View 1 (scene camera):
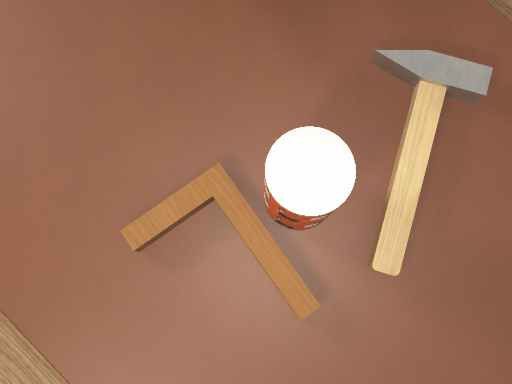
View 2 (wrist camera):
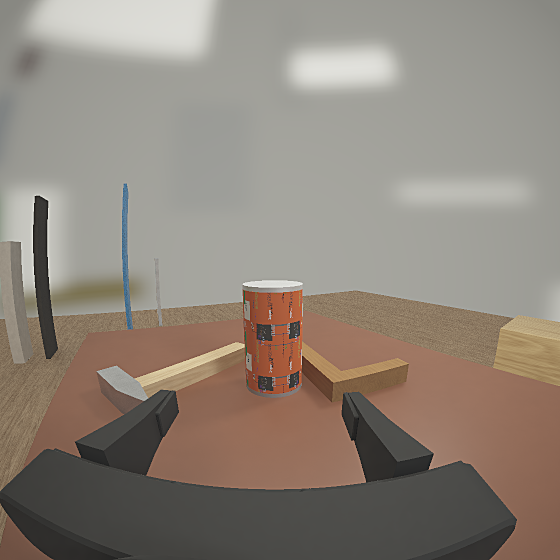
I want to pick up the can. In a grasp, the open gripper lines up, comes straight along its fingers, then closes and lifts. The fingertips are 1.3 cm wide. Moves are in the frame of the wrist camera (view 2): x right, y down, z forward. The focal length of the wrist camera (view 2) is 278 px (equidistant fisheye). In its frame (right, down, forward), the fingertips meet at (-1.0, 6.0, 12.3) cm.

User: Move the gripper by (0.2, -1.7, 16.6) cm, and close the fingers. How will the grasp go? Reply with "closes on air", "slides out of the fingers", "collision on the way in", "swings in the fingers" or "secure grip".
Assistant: slides out of the fingers

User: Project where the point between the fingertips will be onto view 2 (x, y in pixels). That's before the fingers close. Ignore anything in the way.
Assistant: (272, 320)

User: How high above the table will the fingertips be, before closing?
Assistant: 8.5 cm
